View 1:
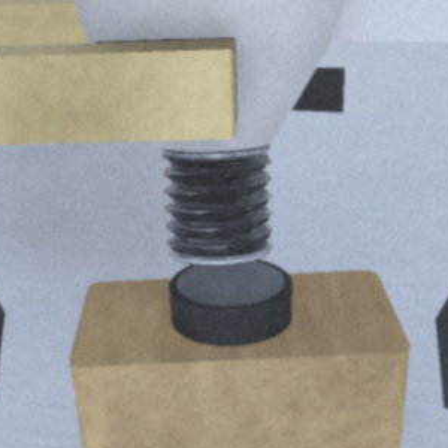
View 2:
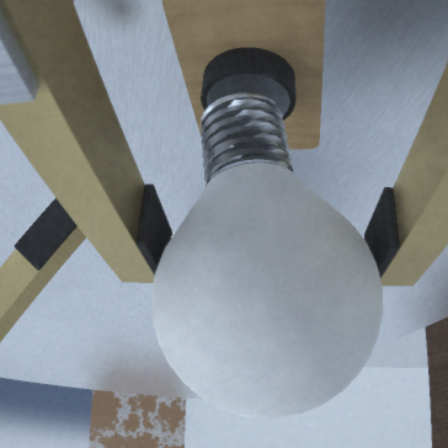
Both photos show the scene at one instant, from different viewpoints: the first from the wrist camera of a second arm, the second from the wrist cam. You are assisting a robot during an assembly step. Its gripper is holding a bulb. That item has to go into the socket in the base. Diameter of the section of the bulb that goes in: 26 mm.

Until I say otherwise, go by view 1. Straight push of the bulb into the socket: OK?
No. Tilt the bulb's tail end 9° nearer to the camera, pivoting on its leading end. Shift the bulb 2.2 mm to the right and 1.7 mm further from the camera. Then slide it straight in.
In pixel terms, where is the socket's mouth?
(230, 281)
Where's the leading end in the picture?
(220, 253)
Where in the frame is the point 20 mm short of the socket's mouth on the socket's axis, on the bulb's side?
(227, 204)
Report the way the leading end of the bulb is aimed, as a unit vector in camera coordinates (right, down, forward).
[0.04, 0.93, 0.37]
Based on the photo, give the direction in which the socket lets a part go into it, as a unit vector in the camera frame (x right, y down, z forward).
[0.04, 0.86, 0.51]
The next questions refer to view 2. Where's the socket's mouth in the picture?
(248, 102)
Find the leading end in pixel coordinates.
(240, 118)
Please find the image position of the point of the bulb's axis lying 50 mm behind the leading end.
(262, 267)
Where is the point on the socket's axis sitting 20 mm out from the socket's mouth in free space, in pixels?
(245, 152)
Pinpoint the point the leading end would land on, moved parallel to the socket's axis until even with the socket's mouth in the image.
(242, 97)
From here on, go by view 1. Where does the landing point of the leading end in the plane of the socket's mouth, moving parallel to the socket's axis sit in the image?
(221, 284)
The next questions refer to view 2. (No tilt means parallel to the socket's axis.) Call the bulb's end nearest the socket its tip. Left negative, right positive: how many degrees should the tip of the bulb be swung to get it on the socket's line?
9°
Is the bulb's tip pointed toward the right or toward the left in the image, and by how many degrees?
Toward the left, 9°
